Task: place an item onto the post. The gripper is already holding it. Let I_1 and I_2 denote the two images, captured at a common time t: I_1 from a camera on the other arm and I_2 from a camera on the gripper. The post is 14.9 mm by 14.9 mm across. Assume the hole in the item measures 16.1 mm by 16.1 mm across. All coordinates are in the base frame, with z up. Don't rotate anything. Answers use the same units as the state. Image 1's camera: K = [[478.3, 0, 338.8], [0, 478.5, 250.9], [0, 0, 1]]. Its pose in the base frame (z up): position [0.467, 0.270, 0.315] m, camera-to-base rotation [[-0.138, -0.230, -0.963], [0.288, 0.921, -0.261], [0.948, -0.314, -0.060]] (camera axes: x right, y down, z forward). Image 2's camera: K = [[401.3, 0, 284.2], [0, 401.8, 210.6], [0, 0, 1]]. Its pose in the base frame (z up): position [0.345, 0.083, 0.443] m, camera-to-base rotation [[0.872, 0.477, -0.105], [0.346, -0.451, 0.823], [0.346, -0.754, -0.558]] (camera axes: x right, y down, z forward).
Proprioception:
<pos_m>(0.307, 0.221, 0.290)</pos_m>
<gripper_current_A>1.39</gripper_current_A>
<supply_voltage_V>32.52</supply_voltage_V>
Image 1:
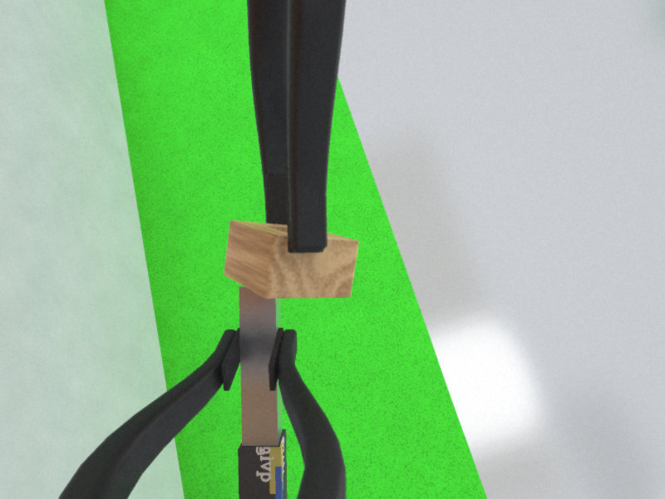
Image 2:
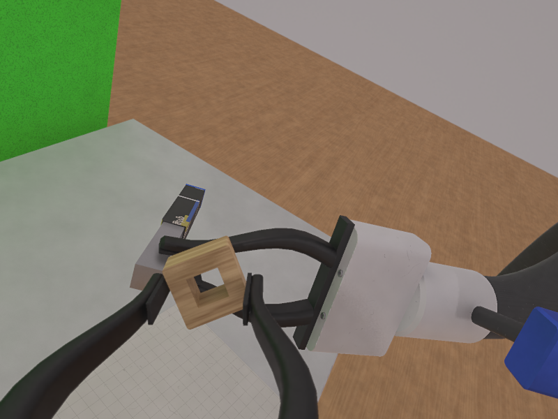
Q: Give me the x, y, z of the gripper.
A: (0.307, 0.221, 0.290)
